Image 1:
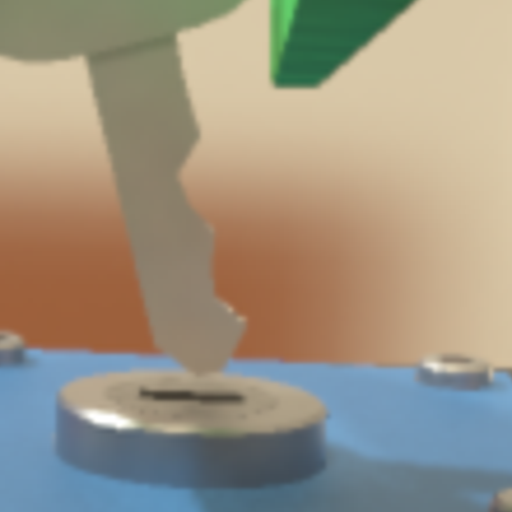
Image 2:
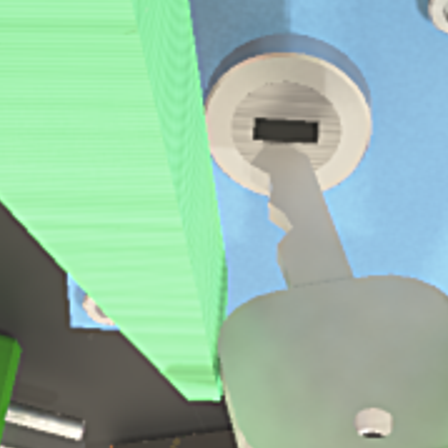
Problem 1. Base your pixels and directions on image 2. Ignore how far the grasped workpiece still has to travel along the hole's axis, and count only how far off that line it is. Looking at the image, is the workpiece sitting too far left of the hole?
Yes
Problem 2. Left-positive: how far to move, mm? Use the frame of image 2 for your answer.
-1.3 mm
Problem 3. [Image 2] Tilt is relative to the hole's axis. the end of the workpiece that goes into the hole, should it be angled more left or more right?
right
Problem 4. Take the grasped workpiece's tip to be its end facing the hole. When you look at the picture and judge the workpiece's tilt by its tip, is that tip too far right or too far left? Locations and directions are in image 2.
The tip is too far left.
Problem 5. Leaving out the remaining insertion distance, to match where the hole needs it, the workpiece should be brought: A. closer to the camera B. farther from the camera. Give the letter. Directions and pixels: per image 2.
A
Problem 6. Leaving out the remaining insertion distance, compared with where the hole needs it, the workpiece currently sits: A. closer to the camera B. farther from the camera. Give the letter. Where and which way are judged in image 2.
B
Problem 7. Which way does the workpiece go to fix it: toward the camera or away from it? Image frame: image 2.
Toward the camera, 2.2 mm.
